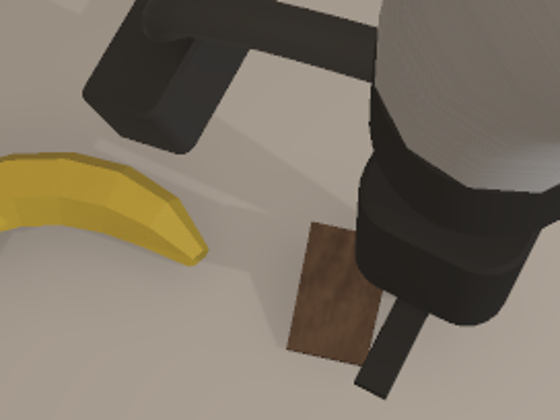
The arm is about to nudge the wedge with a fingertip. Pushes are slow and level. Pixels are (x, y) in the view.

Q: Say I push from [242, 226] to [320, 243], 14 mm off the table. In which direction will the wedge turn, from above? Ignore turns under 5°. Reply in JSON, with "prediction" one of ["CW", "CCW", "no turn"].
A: {"prediction": "CW"}
